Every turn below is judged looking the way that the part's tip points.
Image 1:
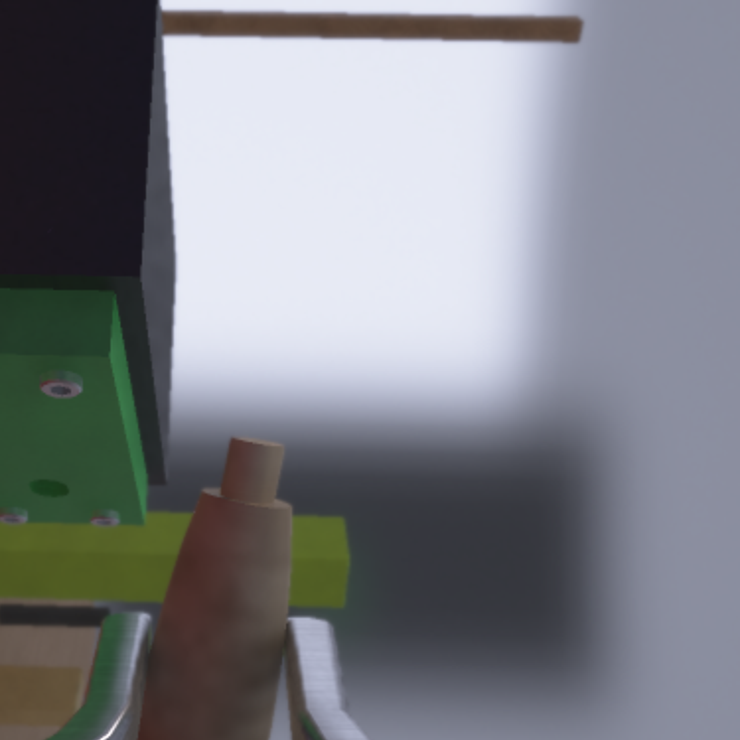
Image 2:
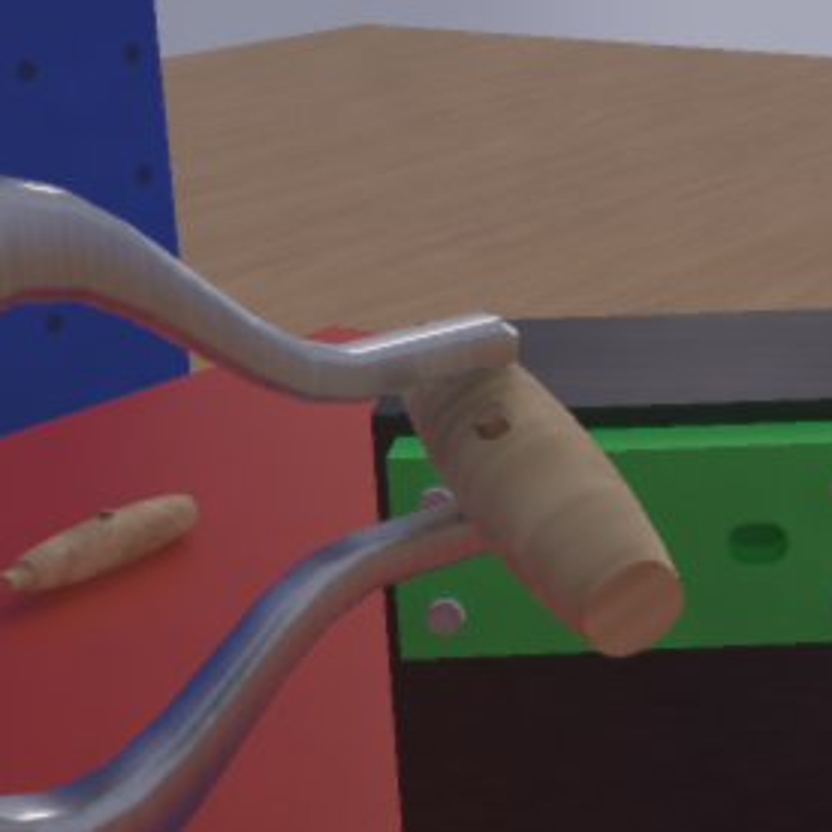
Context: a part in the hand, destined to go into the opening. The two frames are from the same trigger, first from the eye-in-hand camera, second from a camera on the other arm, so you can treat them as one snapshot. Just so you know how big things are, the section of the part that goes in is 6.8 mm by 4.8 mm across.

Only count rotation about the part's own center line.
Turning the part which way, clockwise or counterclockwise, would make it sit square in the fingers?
Clockwise
